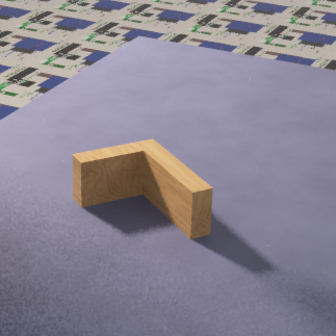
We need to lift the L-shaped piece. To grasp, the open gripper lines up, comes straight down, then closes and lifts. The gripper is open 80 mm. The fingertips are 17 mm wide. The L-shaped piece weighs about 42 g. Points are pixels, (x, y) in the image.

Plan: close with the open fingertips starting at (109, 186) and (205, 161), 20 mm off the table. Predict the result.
It's held firmly, and lifts cleanly.
